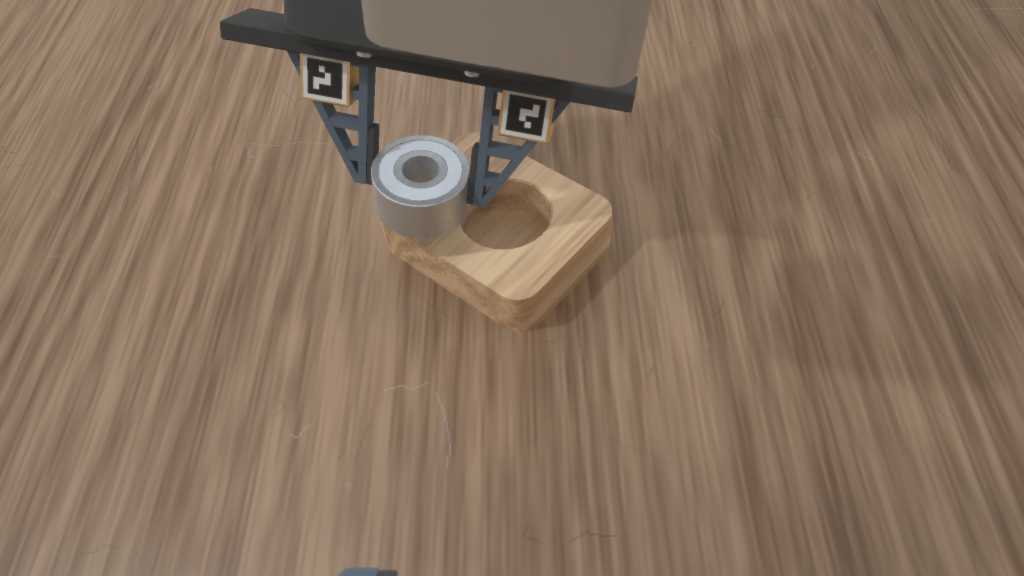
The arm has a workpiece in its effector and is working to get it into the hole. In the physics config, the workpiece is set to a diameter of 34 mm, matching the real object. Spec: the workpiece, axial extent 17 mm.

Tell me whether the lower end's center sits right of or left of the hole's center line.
left
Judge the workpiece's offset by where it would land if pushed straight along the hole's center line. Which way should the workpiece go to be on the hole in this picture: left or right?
right
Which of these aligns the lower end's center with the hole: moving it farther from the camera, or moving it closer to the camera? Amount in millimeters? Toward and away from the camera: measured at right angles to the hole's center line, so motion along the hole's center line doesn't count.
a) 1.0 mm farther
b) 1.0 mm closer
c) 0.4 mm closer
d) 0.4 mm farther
a
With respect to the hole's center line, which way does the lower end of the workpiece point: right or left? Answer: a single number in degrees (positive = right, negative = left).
-5.4
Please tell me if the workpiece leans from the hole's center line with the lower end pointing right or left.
left
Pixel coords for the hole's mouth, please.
[505, 212]
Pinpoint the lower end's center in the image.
[422, 202]
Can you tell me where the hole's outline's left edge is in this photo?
[459, 219]
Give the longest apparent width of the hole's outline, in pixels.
92 px
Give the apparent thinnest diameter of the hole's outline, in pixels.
68 px
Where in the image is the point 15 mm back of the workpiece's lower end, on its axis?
[420, 172]
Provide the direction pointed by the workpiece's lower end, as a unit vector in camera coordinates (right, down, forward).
[-0.04, 0.59, 0.81]
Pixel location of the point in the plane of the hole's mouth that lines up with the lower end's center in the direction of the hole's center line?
[427, 225]
